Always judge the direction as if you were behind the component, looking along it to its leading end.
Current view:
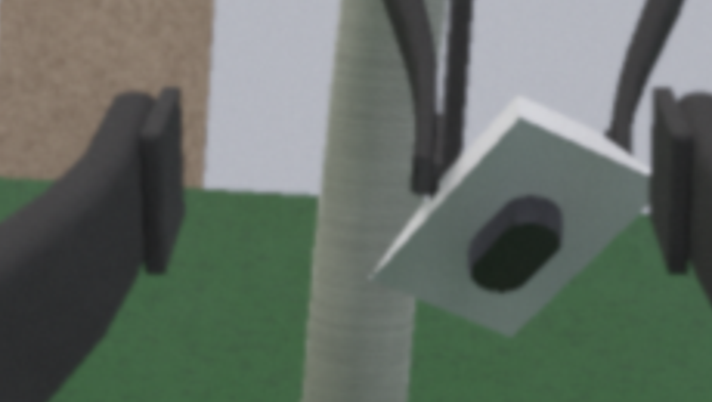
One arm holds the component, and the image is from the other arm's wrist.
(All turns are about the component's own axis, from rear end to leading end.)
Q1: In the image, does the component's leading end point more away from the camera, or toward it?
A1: Toward
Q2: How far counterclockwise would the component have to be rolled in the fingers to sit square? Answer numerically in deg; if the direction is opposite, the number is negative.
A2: -27
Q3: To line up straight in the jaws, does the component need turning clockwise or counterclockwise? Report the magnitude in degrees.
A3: Clockwise, 27°
